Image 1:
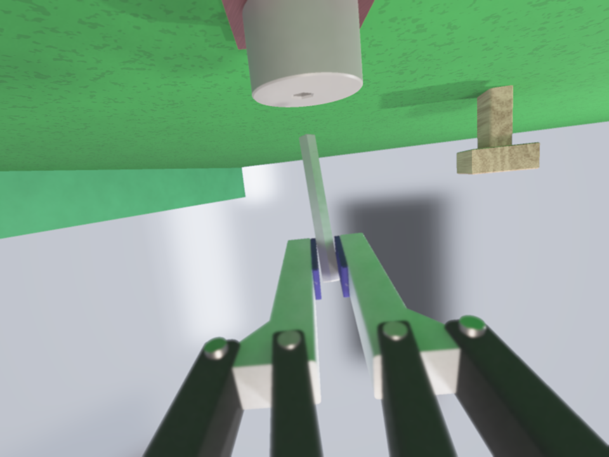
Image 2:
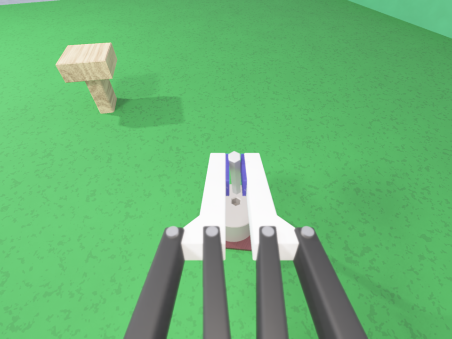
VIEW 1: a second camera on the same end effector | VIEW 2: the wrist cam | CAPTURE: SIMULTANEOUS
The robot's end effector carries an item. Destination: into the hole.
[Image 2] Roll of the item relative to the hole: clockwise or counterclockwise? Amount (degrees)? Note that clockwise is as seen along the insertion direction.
Can't tell exactly from this view: somewhere between 17° clockwise and 15° counterclockwise. A closer look or another angle would help.
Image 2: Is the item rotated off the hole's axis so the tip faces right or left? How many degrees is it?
3° right
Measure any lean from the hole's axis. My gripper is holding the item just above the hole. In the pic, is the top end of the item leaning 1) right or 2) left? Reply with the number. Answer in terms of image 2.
2
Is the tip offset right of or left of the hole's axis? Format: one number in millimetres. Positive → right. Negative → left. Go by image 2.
-0.2
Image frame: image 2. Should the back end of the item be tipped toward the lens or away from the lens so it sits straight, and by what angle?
Away from the lens, 17°
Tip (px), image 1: (306, 137)
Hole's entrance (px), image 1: (302, 96)
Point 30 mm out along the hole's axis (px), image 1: (309, 174)
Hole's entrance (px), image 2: (236, 201)
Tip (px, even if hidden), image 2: (236, 190)
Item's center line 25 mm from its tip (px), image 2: (235, 178)
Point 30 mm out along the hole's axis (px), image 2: (237, 178)
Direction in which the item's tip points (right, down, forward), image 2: [0.06, 0.41, 0.91]
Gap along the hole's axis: 15.5 mm
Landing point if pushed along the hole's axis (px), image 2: (235, 201)
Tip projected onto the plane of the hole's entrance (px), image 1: (303, 95)
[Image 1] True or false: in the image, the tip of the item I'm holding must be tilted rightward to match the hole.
True
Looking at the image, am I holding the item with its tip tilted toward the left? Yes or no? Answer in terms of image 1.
Yes
